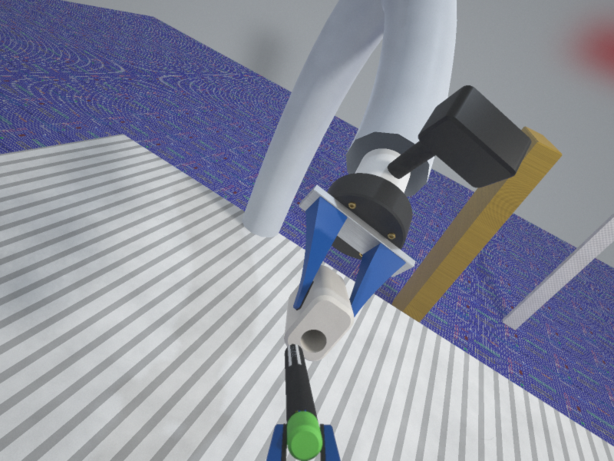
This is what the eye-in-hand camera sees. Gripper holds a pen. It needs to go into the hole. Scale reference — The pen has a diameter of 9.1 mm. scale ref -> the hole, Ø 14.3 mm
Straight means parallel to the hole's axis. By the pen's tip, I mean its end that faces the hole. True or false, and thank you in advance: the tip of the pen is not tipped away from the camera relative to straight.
False
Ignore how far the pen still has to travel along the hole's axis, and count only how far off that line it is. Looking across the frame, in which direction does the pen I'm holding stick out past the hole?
To the left.
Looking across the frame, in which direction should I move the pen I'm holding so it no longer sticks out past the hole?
To the right.
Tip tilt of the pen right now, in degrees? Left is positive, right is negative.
+4°
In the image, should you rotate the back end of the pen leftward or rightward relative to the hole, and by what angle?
Leftward, 4°
